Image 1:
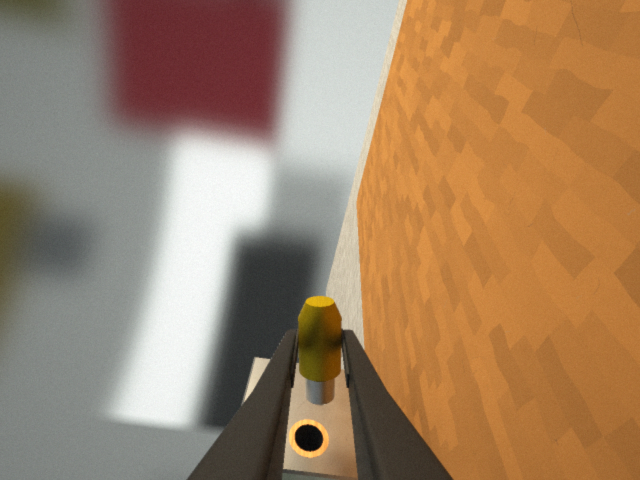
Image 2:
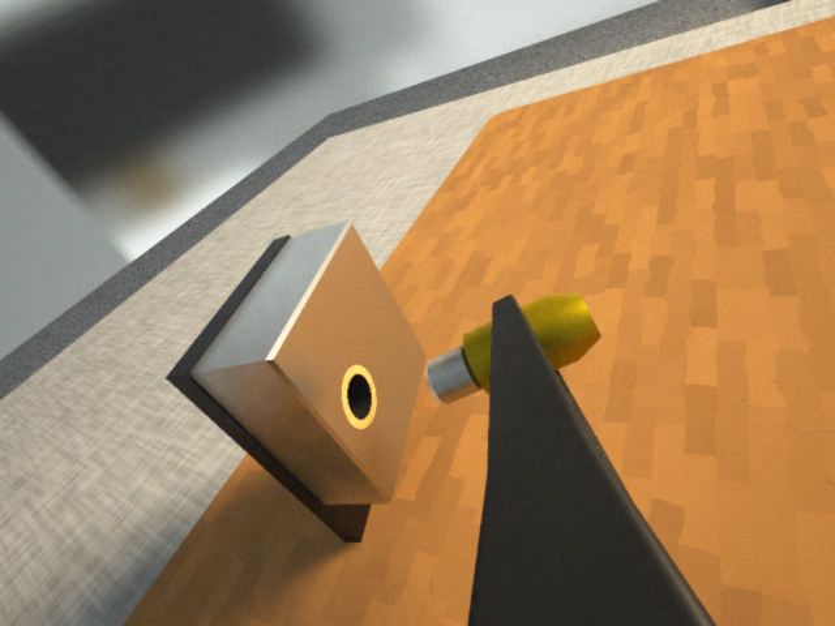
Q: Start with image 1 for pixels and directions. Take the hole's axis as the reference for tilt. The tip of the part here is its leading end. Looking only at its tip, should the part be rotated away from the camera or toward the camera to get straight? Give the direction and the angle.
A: Away from the camera, 11°

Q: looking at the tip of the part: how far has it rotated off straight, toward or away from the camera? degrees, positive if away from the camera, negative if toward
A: -11°

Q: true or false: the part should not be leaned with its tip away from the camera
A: false

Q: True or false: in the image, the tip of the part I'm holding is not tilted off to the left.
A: True

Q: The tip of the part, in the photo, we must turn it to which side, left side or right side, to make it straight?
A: left

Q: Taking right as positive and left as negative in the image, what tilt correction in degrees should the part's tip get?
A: -11°

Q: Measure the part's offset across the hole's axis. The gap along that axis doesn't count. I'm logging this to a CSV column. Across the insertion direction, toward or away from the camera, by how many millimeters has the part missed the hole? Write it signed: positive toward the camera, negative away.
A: -2

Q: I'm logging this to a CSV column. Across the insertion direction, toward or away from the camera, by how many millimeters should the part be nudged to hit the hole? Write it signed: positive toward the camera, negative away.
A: 2

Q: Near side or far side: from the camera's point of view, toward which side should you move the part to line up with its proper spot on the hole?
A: Near side

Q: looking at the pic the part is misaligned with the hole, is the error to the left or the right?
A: to the right

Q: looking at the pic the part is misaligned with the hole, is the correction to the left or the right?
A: to the left

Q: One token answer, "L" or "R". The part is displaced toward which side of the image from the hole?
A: R
